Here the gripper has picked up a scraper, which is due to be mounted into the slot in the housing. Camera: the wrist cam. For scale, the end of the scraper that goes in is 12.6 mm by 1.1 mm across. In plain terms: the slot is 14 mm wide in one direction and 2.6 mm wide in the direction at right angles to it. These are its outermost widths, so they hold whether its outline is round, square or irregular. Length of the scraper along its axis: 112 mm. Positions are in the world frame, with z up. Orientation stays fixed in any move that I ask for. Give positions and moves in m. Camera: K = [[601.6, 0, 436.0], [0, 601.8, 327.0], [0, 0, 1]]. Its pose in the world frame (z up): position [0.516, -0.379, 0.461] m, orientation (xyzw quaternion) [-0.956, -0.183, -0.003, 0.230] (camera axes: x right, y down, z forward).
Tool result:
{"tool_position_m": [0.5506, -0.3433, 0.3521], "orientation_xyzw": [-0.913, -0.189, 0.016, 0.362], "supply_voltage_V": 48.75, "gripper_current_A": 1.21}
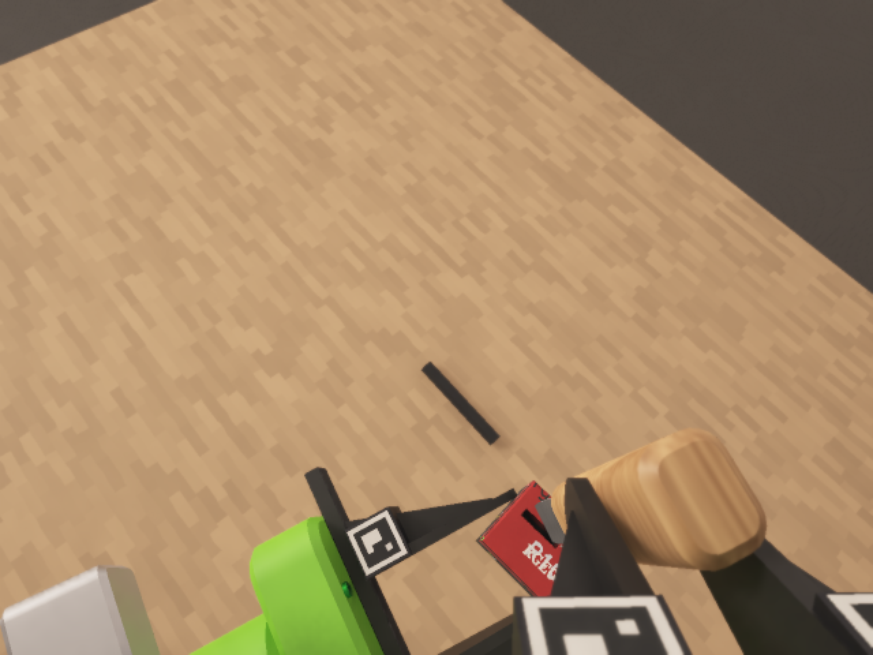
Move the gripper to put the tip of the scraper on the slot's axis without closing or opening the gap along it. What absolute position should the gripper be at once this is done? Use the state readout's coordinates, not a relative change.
[0.5505, -0.3449, 0.3519]
